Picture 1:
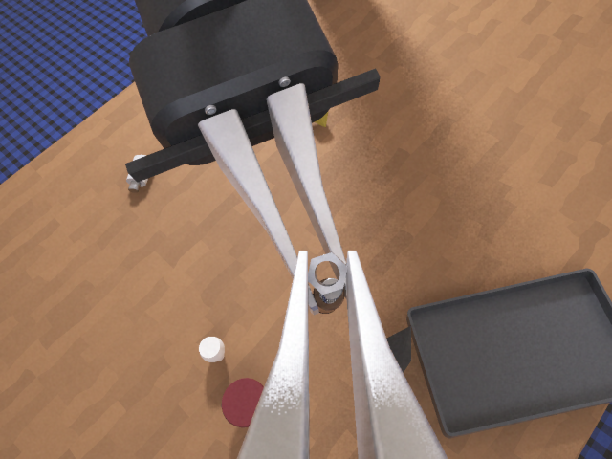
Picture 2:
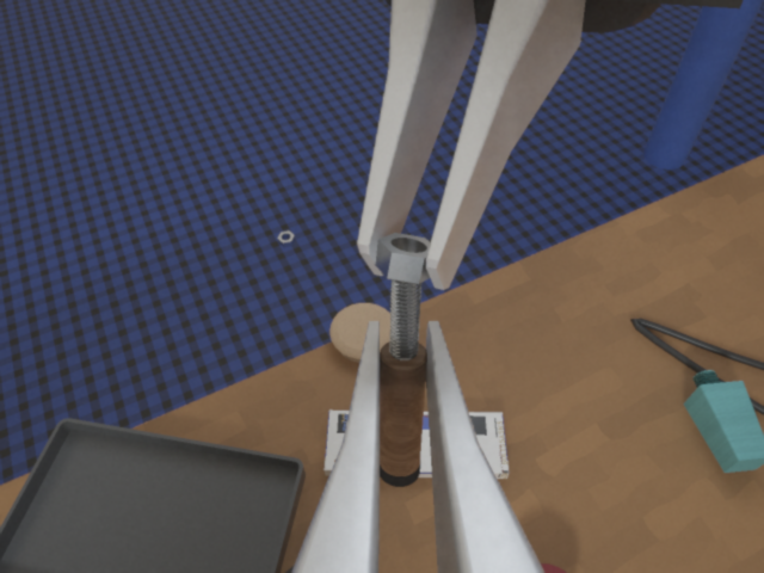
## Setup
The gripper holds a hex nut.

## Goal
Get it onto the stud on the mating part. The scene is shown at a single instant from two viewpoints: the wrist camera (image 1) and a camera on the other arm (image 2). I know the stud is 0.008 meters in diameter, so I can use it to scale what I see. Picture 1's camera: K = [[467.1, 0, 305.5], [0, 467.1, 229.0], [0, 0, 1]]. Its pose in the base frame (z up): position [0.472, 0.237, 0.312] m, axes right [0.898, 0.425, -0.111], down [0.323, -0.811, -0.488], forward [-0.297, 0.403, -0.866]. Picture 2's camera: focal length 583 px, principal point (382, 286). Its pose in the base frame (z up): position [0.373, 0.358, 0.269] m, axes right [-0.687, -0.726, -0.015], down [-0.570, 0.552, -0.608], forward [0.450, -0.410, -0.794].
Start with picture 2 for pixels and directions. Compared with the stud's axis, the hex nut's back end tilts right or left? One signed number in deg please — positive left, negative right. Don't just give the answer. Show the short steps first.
Leading end at (404, 270)
10 mm back along its center line: (411, 232)
If it were straight, that would be at (405, 234)
The difference has a component of 6.2 px right
At about 4.32 px/mm, that's 6.2 / 4.32 = 1.4 mm
Its back end leans asin(1.4 / 10) = 8° that way, so its leading end points left
=> -8

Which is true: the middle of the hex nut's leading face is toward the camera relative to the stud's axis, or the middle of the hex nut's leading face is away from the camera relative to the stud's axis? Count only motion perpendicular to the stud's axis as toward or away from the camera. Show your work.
Leading end at (404, 270), stud at (407, 263)
Gap along the axis ≈ 1.5 mm
Pushed straight on, it lands at (403, 276)
Its miss has a component of 12.8 px toward the camera
Scale that way ≈ 2.17 px/mm
Offset = 12.8 / 2.17 = 5.9 mm
=> Toward

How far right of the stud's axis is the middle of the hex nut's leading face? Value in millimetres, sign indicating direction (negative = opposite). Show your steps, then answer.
Leading end at (404, 270), stud at (407, 263)
Gap along the axis ≈ 1.5 mm
Pushed straight on, it lands at (403, 276)
Its miss has a component of 2.8 px left
Scale that way ≈ 4.07 px/mm
Offset = 2.8 / 4.07 = 0.7 mm
=> -0.7

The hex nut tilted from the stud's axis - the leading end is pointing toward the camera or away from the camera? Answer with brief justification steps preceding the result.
Leading end at (404, 270)
10 mm back along its center line: (411, 232)
If it were straight, that would be at (405, 234)
The difference has a component of 2.8 px away from the camera
At about 2.08 px/mm, that's 2.8 / 2.08 = 1.3 mm
Its back end leans asin(1.3 / 10) = 7° that way, so its leading end points toward the camera
=> Toward

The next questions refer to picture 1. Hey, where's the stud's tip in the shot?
(331, 288)

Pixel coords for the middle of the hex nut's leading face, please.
(328, 272)

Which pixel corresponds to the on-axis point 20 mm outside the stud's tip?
(334, 284)

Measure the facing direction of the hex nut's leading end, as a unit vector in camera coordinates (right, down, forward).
[0.10, 0.03, 0.99]

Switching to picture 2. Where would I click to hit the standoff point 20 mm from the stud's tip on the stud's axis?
(409, 189)

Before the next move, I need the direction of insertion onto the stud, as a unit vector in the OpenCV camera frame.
[-0.01, 0.83, 0.56]

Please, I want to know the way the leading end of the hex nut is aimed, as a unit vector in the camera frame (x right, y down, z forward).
[-0.16, 0.88, 0.44]

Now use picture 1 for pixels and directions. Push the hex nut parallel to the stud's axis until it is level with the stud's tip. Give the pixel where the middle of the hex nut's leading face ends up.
(328, 272)

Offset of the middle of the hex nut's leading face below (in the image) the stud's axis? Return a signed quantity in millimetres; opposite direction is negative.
-5.8

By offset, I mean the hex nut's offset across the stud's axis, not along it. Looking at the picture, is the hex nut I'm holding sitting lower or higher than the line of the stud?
higher
